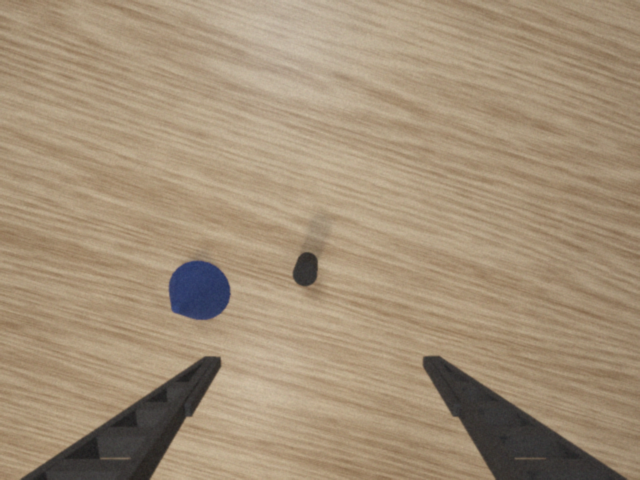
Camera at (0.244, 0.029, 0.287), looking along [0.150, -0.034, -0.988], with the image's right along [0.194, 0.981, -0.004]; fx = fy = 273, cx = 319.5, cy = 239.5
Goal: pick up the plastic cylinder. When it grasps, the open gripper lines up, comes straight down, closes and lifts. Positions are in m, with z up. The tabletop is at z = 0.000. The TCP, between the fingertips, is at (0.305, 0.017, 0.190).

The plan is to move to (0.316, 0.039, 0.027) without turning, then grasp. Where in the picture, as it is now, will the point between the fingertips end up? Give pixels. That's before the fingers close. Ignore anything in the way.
(345, 269)

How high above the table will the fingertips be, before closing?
0.027 m

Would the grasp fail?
Yes

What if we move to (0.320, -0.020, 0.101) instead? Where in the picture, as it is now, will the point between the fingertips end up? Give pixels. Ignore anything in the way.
(274, 316)

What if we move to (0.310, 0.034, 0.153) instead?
(356, 322)

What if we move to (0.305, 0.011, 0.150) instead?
(310, 318)

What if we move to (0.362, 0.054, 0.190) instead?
(435, 470)
